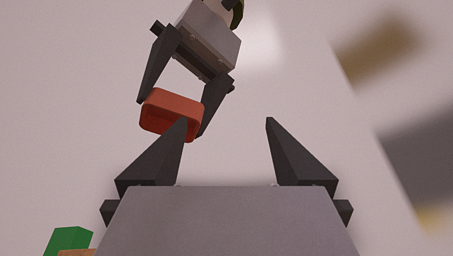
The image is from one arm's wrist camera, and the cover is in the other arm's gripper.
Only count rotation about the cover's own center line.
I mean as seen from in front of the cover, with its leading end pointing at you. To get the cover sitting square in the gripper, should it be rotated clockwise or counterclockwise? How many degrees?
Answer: 22° clockwise
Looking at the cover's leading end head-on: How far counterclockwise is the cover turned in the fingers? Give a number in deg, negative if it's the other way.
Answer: 22
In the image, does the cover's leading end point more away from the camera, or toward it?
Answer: Toward
